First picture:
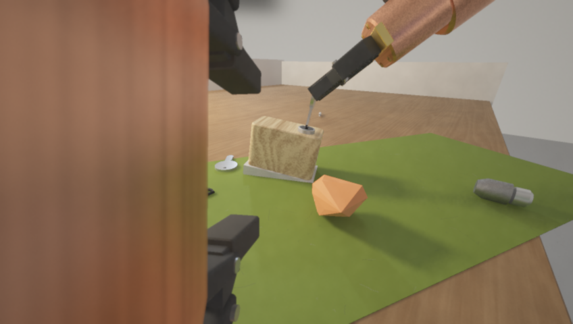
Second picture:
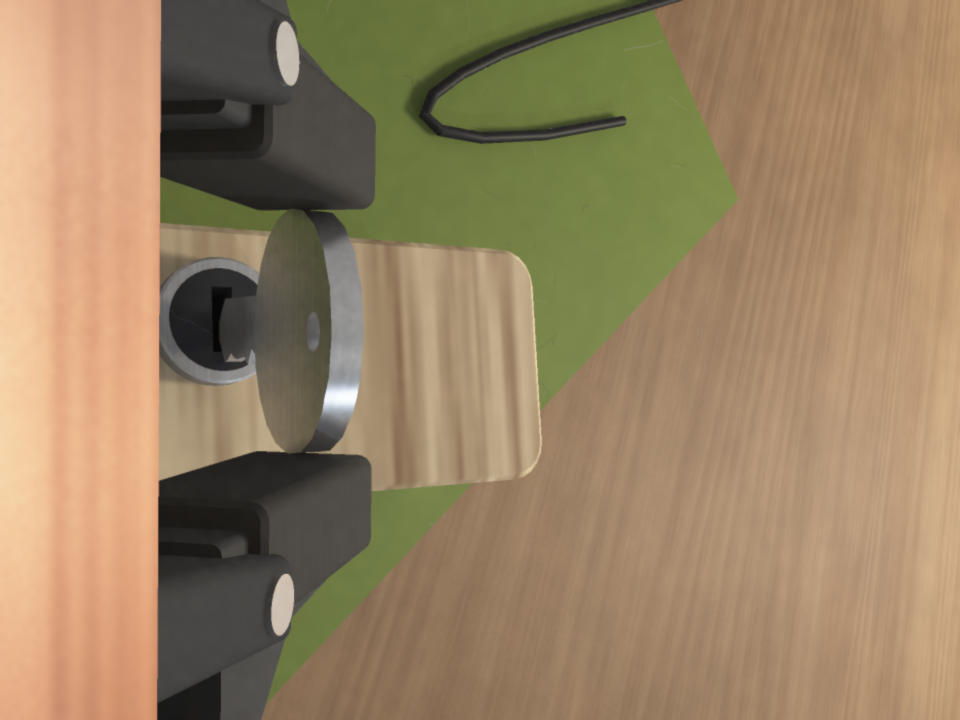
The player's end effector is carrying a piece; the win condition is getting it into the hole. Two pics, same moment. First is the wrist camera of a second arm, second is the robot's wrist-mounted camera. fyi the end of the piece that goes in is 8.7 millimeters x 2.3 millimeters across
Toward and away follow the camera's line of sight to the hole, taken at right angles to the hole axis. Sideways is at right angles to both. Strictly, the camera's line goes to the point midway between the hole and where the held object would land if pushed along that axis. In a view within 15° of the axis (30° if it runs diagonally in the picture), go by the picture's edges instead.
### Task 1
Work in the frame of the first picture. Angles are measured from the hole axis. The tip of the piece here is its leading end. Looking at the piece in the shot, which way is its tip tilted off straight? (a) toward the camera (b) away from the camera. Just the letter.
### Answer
a
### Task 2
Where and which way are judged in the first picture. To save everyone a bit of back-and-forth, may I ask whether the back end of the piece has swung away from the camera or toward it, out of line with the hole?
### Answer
Away
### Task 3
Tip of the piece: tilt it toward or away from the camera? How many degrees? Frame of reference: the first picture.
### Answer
Away, 8°
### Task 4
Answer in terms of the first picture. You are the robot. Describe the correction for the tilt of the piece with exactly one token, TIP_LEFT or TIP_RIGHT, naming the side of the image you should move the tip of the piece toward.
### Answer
TIP_RIGHT
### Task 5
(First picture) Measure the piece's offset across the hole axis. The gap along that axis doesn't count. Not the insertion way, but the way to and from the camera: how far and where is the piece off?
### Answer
2 mm too far from the camera
